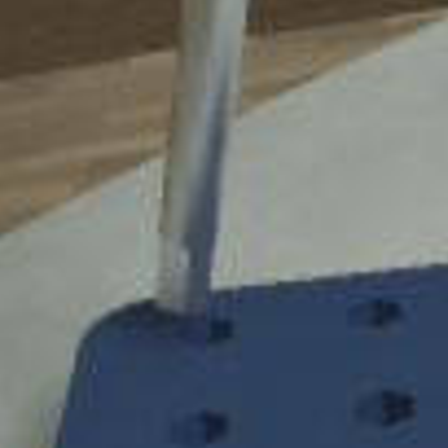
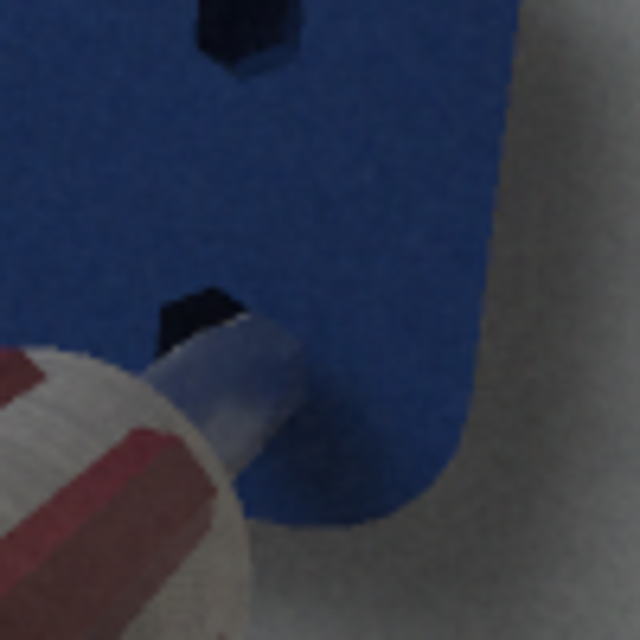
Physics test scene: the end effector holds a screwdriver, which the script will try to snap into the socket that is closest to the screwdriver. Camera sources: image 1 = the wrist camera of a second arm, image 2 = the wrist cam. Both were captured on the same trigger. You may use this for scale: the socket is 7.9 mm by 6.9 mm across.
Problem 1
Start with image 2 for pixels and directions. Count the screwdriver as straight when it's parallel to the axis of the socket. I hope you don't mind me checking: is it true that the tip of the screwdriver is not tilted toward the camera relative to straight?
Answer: Yes

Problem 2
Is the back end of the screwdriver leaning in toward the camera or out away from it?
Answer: toward

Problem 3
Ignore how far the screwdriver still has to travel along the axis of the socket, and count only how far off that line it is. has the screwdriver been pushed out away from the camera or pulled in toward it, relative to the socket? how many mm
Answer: pushed out away from the camera, 0.8 mm

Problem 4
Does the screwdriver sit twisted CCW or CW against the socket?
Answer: It sits twisted 7° CCW.

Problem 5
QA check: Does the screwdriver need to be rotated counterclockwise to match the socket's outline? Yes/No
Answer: No

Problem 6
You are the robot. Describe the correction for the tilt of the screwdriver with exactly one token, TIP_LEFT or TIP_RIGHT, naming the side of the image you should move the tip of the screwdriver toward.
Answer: TIP_LEFT

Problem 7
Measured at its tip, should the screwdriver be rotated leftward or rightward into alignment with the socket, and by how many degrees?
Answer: Leftward, 11°

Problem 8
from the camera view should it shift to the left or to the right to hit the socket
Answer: to the left

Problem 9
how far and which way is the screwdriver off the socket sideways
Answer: 2.3 mm right
